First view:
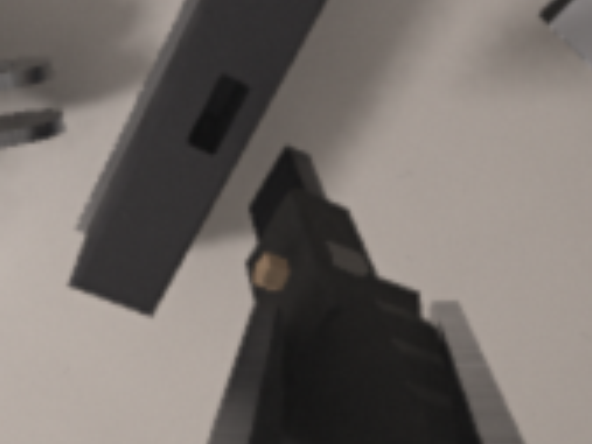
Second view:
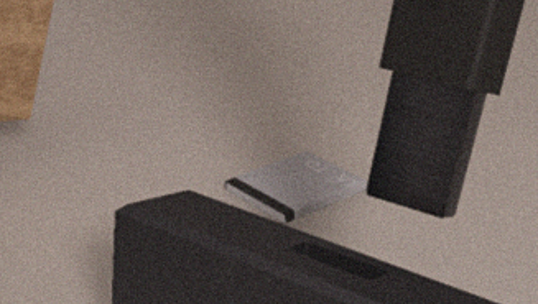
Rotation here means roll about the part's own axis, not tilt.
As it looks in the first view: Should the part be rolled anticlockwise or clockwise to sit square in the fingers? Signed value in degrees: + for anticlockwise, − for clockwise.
32

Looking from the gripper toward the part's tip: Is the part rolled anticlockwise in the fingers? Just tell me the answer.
no

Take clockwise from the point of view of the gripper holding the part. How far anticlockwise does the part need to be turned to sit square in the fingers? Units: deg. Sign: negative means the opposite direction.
32
